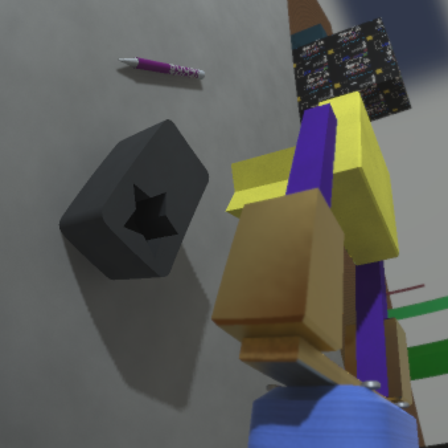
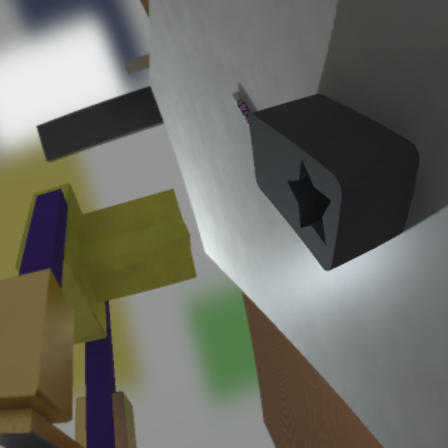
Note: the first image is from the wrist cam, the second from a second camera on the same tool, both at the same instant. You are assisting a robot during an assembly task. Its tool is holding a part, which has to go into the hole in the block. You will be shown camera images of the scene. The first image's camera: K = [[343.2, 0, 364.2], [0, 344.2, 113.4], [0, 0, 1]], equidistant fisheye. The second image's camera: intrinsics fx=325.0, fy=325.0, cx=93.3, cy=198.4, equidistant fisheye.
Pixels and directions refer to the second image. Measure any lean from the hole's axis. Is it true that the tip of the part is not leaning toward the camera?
Yes

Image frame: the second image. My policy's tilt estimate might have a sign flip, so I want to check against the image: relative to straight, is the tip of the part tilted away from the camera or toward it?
The tip is tilted away from the camera.

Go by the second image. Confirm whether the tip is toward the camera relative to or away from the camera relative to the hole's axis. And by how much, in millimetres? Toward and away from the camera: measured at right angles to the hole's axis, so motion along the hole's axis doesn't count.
2.9 mm toward

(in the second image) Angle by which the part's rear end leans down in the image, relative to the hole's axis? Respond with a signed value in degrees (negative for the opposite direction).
-2

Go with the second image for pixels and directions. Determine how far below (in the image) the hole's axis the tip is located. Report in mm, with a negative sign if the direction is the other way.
-6.9

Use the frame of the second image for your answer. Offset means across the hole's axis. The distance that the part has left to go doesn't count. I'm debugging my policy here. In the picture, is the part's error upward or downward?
Upward

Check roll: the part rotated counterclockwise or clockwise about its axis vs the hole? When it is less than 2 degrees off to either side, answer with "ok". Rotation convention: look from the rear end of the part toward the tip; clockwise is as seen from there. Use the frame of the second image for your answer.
ok

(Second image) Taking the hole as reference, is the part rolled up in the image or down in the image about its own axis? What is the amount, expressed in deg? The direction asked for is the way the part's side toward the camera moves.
0 degrees
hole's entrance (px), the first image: (151,218)
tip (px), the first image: (248,202)
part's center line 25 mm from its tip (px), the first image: (289,193)
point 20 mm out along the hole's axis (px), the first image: (172,213)
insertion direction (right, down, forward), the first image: [-0.94, 0.31, 0.15]
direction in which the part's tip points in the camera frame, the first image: [-0.95, 0.27, 0.14]
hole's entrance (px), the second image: (308,202)
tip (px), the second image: (184,232)
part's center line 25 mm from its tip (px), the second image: (135,246)
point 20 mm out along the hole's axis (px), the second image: (277,214)
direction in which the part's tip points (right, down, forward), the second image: [0.95, -0.27, -0.14]
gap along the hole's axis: 70.3 mm
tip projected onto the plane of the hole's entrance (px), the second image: (306,189)
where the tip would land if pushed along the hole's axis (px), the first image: (160,223)
